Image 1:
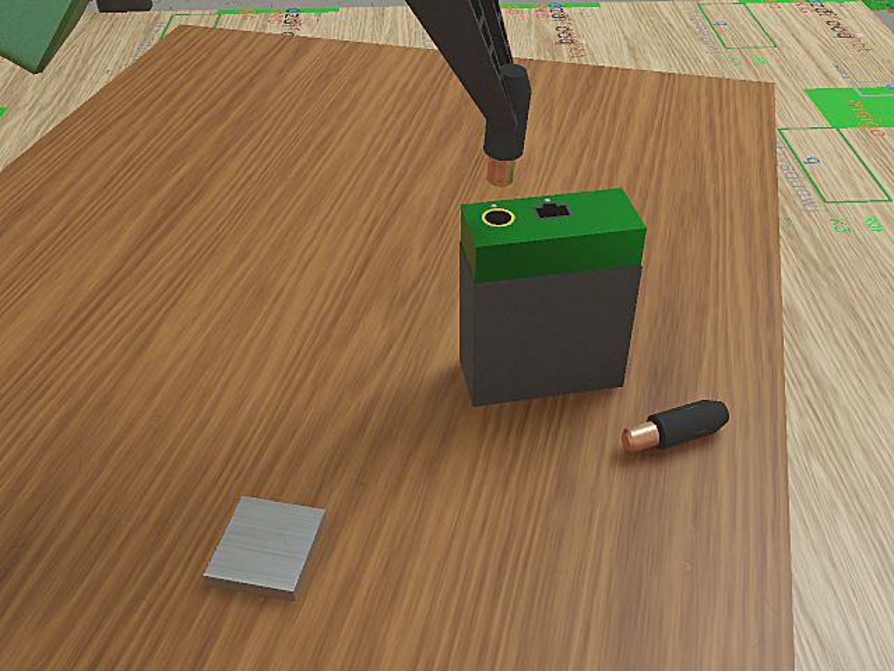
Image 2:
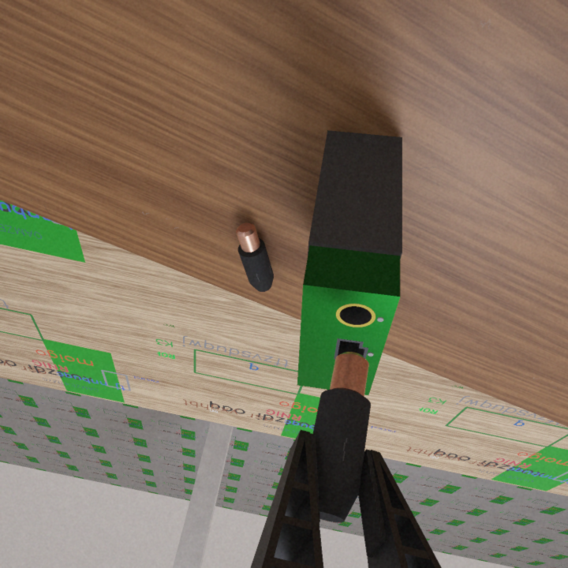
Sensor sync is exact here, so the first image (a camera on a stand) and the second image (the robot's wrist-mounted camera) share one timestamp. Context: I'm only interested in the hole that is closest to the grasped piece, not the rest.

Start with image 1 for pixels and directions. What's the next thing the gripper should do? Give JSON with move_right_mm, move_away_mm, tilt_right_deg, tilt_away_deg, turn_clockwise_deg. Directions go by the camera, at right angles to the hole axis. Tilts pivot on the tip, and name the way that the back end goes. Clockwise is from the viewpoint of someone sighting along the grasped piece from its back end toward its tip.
{"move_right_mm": 0.0, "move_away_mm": -0.1, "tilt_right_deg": -4, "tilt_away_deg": 4, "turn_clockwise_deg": 0}
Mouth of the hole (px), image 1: (498, 217)
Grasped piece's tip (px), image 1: (499, 181)
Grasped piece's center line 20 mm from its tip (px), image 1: (505, 135)
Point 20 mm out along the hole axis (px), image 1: (499, 171)
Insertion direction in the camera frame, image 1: [0.01, 0.76, 0.65]
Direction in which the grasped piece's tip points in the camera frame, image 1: [-0.07, 0.71, 0.70]
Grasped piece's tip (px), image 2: (352, 357)
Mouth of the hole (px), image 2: (355, 315)
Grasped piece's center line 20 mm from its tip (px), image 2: (342, 420)
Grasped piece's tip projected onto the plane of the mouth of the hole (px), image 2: (355, 315)
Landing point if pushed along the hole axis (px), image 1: (498, 217)
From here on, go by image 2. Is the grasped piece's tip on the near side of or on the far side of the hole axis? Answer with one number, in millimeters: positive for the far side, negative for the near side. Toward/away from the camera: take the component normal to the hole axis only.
0.0
